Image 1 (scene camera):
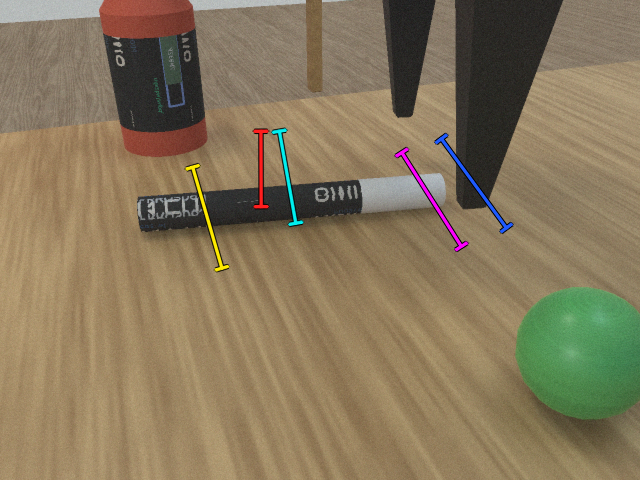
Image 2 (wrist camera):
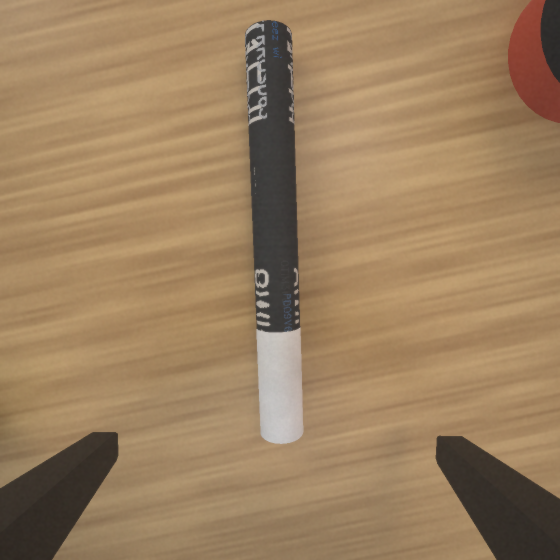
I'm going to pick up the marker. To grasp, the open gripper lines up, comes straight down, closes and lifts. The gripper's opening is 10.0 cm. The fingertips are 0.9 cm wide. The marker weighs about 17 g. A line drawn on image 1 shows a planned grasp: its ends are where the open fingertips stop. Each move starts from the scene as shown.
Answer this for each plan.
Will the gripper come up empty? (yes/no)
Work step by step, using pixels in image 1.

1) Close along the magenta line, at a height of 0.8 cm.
Open fingertips: (401, 152) and (461, 246)
Way in: clear.
The fingers overlap it by 0.8 cm from their tips.
Width at the pads: 1.6 cm
Once gripped, the pads press on it head-on.
Weight: about 17 g
Center of mass: (296, 201), 6.3 cm horizontally from the middle of where it's gripped
The pads can hold that.
Answer: no

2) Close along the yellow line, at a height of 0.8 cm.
Open fingertips: (192, 167) and (221, 268)
Way in: clear.
The fingers overlap it by 0.8 cm from their tips.
Width at the pads: 1.6 cm
Once gripped, the pads press on it about 5° from head-on.
Weight: about 17 g
Center of mass: (296, 201), 4.2 cm horizontally from the middle of where it's gripped
The pads can hold that.
Answer: no
